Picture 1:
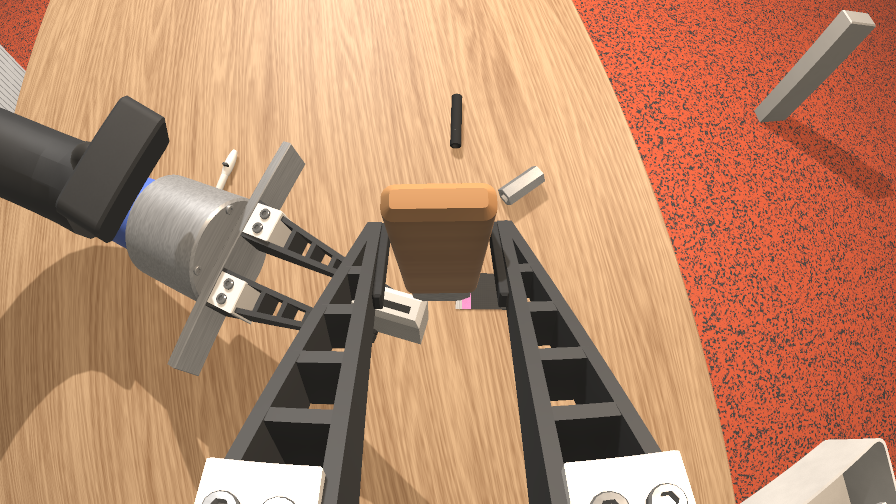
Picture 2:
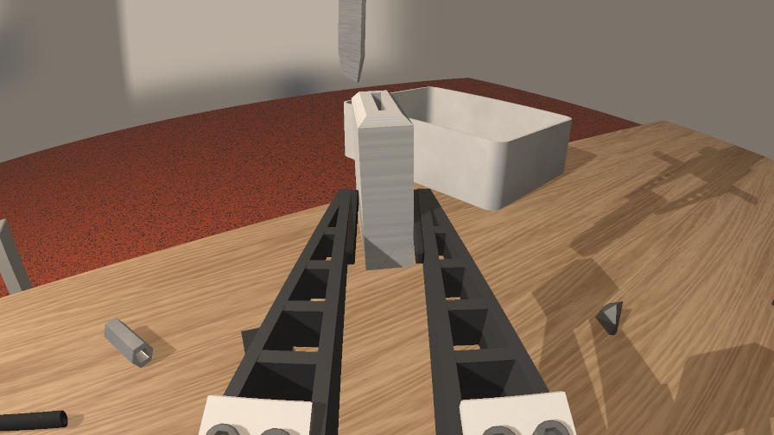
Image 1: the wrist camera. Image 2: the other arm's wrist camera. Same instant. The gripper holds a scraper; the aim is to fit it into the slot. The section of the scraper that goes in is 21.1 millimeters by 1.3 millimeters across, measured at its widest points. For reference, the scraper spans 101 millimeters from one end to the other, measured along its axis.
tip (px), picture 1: (441, 300)
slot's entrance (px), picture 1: (382, 302)
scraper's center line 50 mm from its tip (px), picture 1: (440, 266)
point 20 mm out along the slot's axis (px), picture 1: (377, 288)
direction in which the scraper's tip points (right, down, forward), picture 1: [-0.01, 0.29, 0.96]
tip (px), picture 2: (350, 78)
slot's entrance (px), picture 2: (379, 100)
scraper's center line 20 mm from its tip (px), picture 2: (351, 14)
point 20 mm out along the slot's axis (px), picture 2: (377, 24)
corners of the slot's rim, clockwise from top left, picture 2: (370, 93), (381, 92), (391, 109), (378, 110)
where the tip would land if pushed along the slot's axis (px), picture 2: (350, 87)
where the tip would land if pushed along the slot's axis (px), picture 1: (441, 301)
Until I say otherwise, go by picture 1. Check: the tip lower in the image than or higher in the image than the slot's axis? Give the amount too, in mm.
0 mm
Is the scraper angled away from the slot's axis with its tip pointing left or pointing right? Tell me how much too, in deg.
right, 2°
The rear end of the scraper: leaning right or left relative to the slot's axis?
left
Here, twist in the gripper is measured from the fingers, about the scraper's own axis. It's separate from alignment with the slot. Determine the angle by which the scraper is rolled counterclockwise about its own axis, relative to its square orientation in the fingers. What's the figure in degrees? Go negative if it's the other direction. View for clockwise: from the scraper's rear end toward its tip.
0
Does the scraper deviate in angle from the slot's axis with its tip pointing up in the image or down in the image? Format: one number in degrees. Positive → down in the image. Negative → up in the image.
-3
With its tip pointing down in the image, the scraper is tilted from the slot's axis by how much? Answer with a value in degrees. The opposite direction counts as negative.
-3
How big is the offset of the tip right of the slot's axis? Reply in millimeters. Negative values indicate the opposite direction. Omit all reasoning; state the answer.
23
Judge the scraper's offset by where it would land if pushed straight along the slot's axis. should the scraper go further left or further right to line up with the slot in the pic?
further left
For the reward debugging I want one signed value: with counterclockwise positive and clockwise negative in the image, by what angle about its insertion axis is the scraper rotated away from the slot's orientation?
17°
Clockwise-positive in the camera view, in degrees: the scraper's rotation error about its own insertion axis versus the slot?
-17°
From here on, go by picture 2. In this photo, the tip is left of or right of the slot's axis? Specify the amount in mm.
left, 8 mm
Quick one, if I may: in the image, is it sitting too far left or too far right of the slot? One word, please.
left
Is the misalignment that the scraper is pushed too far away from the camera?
Yes
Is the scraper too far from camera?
Yes
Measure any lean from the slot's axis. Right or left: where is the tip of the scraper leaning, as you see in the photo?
left
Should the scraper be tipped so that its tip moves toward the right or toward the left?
Its tip should move toward the right.
